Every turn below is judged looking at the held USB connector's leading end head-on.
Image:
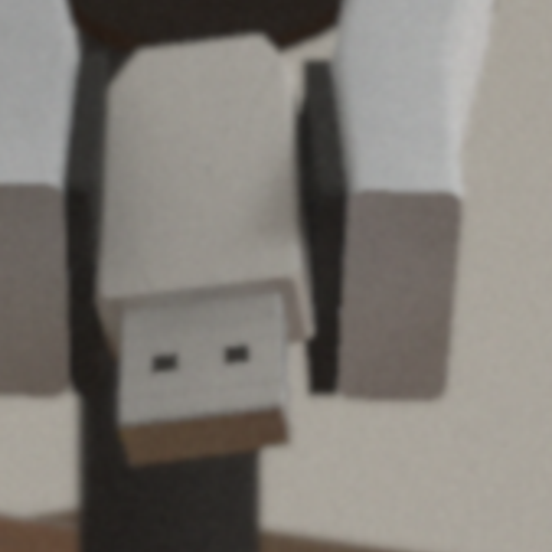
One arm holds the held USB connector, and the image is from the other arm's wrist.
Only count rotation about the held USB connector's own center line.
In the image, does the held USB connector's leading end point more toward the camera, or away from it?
Toward
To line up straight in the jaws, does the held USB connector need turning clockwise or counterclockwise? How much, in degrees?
11 degrees clockwise
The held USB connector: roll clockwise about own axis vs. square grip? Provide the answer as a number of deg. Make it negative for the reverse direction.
-11
